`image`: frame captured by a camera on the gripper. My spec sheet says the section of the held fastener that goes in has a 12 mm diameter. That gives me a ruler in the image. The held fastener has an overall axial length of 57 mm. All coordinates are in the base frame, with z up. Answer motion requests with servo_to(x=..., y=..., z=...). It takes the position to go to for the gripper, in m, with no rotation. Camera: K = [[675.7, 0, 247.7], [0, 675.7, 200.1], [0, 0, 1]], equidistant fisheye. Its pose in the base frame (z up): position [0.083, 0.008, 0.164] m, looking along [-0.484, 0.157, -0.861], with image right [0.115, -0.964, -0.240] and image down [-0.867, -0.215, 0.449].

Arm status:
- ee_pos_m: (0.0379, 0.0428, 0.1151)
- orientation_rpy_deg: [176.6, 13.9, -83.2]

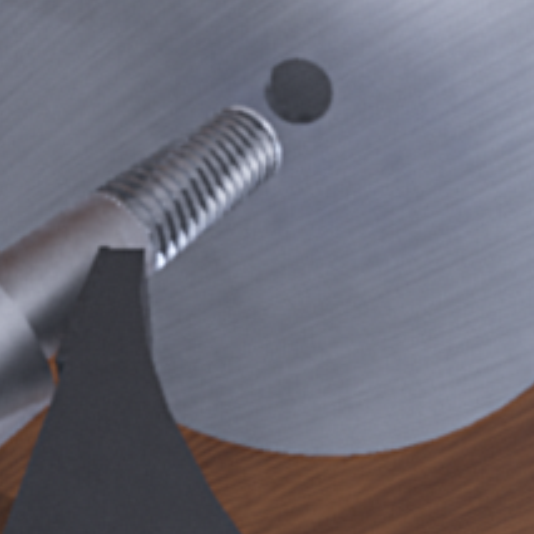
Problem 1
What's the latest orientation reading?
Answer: [176.6, 13.9, -83.2]
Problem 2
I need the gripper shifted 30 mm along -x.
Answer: servo_to(x=0.0079, y=0.0428, z=0.1151)
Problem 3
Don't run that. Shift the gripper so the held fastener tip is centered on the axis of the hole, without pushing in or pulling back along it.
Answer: servo_to(x=0.0372, y=0.0403, z=0.1151)
